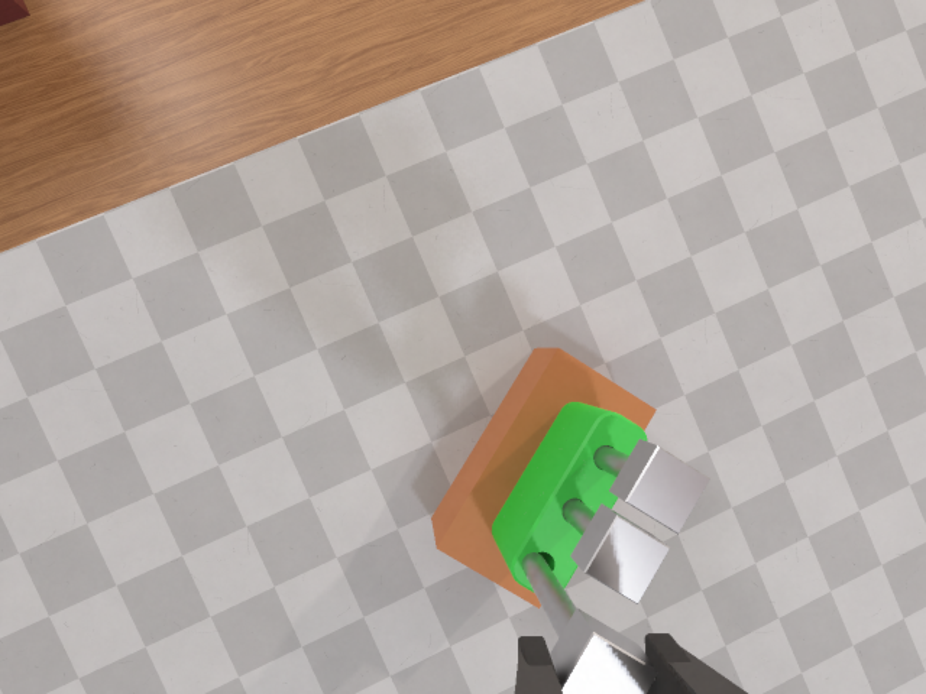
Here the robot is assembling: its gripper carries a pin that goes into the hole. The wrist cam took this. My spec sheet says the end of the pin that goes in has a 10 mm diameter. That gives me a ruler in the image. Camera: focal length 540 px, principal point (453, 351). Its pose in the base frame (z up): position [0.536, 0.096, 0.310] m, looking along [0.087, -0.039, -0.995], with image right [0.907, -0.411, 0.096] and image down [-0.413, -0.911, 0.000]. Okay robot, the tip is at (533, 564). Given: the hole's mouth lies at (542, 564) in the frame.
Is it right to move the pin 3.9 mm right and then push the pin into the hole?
Yes. It's already straight, so go ahead.
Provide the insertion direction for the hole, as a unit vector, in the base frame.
[0.00, 0.00, -1.00]
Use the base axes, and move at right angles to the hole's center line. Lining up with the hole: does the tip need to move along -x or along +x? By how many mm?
3.4 mm +x
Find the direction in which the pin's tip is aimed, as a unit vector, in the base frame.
[0.01, -0.02, -1.00]
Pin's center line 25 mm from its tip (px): (548, 589)
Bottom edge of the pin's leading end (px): (533, 576)
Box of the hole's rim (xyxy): [529, 551, 554, 577]
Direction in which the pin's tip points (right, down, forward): [-0.08, 0.01, 1.00]
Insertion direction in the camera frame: [-0.10, 0.00, 1.00]
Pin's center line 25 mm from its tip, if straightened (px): (549, 590)
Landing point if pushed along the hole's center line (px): (533, 564)
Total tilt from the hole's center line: 1 degree
